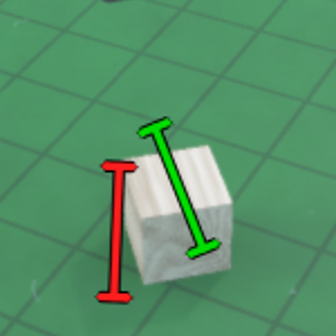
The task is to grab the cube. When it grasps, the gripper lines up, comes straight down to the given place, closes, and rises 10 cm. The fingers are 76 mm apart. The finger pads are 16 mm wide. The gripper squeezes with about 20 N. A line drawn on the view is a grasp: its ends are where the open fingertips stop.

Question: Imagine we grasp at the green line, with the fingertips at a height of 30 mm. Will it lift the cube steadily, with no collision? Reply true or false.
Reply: true
